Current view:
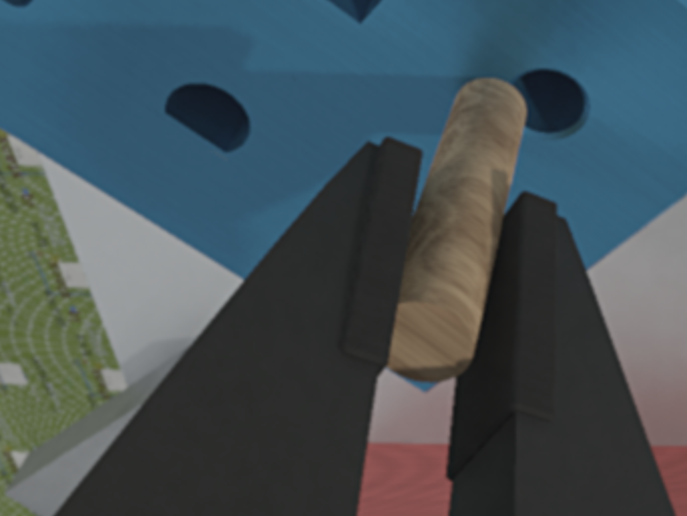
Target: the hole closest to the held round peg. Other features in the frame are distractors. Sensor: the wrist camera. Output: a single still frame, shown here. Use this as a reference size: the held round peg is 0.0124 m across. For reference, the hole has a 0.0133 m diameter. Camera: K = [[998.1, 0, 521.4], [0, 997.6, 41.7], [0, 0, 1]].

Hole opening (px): [545, 105]
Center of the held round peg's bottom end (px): [489, 110]
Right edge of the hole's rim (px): [584, 112]
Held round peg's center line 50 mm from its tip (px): [433, 305]
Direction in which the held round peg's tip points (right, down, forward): [0.11, -0.43, 0.90]
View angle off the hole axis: 36 deg
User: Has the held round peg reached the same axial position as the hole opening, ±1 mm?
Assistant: Yes
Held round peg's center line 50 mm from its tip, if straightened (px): [436, 340]
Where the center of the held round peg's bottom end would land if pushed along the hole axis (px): [490, 107]
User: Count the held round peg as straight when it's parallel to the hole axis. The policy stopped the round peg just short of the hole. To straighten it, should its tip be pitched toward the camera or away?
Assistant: Its tip should be pitched toward the camera.
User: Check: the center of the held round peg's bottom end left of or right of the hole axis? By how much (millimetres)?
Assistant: Left, 9.1 mm
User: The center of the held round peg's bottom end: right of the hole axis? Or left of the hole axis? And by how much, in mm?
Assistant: Left, 9.1 mm
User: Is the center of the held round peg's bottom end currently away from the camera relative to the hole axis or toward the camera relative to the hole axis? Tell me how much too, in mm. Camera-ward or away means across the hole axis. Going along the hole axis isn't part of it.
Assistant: Away, 2.7 mm
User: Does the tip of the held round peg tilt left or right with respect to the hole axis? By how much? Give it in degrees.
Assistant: Right, 1 deg
